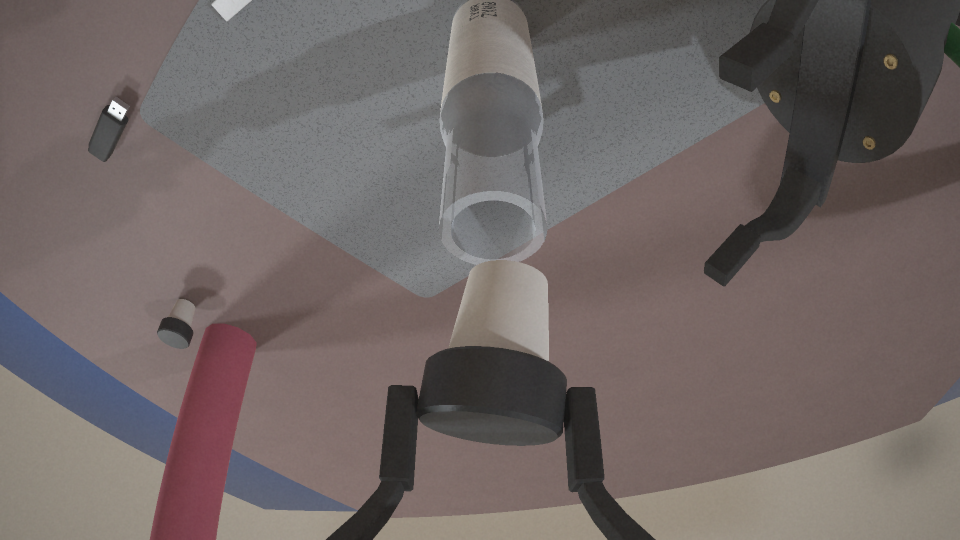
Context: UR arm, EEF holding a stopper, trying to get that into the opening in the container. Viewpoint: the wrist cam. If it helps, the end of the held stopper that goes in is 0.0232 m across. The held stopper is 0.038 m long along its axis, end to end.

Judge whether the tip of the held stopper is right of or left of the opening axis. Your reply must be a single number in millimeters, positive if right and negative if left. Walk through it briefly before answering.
Tip at (508, 281), opening at (493, 231)
Gap along the axis ≈ 19.7 mm
Pushed straight in, it lands at (506, 224)
Its miss has a component of 13.2 px right
Scale that way ≈ 3.63 px/mm
Offset = 13.2 / 3.63 = 3.6 mm
Answer: 3.6
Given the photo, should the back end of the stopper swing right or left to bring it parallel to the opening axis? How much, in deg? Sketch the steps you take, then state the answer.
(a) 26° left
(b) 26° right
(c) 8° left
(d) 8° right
Tip at (508, 281)
30 mm back along its center line: (492, 397)
If it were straight, that would be at (511, 390)
The difference has a component of 18.7 px left
At about 4.56 px/mm, that's 18.7 / 4.56 = 4.1 mm
Its back end leans asin(4.1 / 30) = 8° that way, so its tip points right
Answer: d
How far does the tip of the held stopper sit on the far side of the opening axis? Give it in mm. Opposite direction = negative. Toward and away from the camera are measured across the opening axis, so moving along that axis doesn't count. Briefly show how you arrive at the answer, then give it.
Tip at (508, 281), opening at (493, 231)
Gap along the axis ≈ 19.7 mm
Pushed straight in, it lands at (506, 224)
Its miss has a component of 6.6 px toward the camera
Scale that way ≈ 2.53 px/mm
Offset = 6.6 / 2.53 = 2.6 mm
Answer: -2.6
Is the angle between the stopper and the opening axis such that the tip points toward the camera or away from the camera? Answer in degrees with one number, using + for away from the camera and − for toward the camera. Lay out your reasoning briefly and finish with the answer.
If it were straight, the stopper would be seen about 52° from end-on
It's seen about 61° from end-on
Its back end leans 61 - 52 = 9° away from the camera, so its tip points toward the camera
Answer: -9
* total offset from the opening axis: 4.5 mm
